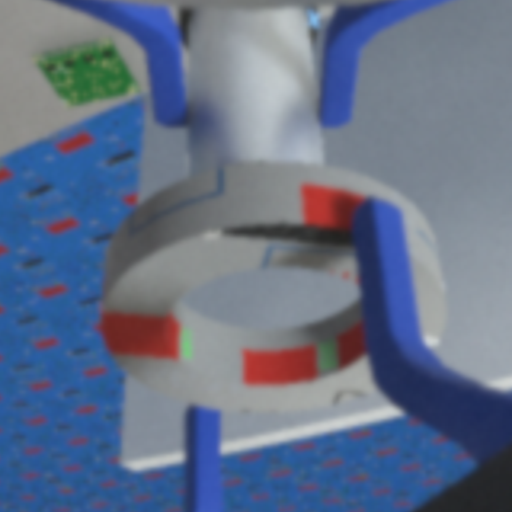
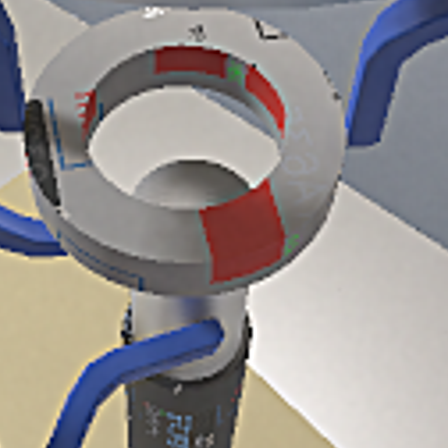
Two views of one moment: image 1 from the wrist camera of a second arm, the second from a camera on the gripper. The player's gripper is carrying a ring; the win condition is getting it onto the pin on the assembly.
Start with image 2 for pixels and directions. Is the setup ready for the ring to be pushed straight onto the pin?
Yes. It's lined up and straight, so push it straight on.
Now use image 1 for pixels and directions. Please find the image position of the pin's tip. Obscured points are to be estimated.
(256, 208)
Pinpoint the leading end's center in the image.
(271, 272)
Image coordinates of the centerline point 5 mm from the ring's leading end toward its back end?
(273, 304)
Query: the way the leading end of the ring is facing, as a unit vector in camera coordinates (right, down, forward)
[-0.02, -0.77, 0.64]
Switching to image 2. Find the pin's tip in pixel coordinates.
(193, 213)
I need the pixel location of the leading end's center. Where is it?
(183, 162)
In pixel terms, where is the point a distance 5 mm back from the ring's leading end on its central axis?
(184, 140)
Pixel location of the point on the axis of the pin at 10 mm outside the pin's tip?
(196, 174)
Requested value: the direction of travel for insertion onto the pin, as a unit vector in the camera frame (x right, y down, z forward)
[-0.01, 0.51, 0.86]
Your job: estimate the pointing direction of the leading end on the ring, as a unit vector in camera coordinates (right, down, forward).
[-0.01, 0.51, 0.86]
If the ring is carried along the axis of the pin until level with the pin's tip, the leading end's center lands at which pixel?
(181, 208)
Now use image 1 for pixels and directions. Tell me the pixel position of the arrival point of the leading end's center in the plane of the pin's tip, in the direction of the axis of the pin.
(267, 202)
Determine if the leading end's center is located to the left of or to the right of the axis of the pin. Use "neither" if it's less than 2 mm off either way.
neither
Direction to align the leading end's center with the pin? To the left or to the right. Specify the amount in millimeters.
Left, 1.6 mm
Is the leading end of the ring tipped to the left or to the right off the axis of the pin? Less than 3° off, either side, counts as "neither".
neither
